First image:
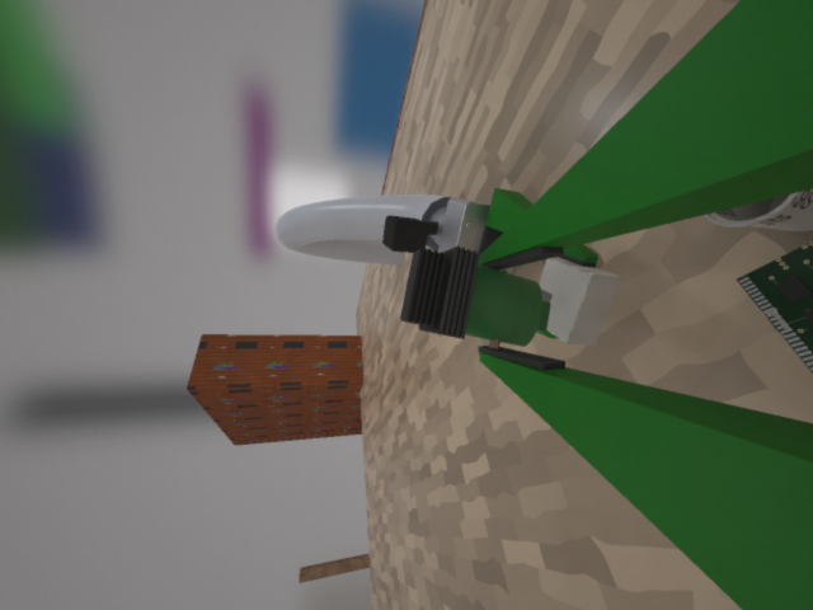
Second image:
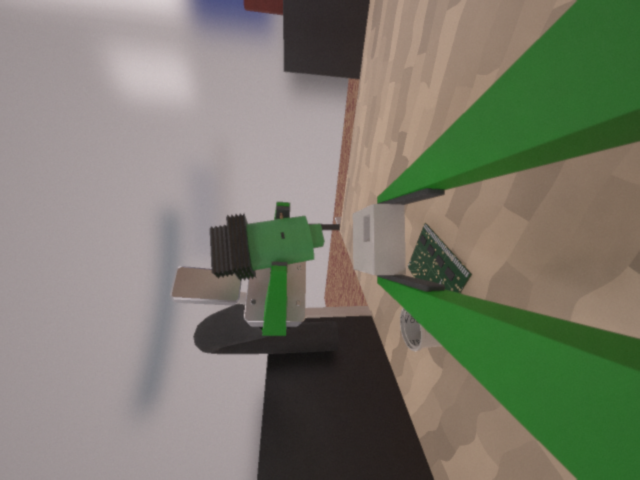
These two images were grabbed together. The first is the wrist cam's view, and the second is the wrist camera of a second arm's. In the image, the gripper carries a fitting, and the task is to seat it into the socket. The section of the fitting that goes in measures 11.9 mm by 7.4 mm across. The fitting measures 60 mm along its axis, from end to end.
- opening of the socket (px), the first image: (542,304)
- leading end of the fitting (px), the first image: (542,317)
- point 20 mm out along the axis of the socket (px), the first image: (508,301)
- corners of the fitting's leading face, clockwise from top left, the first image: (538,304), (551,303), (546,331), (534,329)
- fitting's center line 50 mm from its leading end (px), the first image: (434,290)
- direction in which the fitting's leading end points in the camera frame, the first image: [0.93, 0.21, 0.30]
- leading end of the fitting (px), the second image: (321,235)
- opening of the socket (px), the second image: (366,228)
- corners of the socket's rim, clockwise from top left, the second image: (363,216), (369,213), (370,241), (363,241)
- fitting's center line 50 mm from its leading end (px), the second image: (231,249)
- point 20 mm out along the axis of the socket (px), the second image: (326,228)
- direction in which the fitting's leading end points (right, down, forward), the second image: [0.97, -0.16, 0.19]
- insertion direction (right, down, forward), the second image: [0.98, 0.00, 0.18]
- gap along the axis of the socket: 18.1 mm
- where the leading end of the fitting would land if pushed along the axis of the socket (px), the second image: (352,235)
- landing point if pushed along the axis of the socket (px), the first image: (577,319)

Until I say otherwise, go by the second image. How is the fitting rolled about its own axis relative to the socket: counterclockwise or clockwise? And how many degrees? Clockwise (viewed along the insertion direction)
counterclockwise, 23 degrees

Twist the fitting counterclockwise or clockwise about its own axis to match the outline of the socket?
clockwise

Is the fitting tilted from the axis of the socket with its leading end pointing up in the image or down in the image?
up

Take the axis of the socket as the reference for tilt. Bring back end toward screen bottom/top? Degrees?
Toward screen top, 9°

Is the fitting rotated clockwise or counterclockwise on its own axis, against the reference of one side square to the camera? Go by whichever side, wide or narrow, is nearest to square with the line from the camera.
counterclockwise

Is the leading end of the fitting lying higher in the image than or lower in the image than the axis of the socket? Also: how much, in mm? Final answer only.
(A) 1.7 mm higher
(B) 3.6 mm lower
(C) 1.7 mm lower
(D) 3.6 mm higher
B

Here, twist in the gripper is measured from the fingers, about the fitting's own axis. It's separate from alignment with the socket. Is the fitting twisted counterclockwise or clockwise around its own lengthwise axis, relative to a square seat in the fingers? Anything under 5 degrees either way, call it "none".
none

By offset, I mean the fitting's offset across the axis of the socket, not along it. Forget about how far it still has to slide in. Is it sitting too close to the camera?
No

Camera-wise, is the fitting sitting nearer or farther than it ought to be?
farther

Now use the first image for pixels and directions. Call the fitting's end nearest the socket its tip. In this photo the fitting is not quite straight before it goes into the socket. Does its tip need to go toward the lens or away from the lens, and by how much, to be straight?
Toward the lens, 3°

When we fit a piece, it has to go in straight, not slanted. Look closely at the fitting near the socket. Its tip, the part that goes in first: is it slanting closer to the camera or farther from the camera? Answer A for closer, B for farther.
B
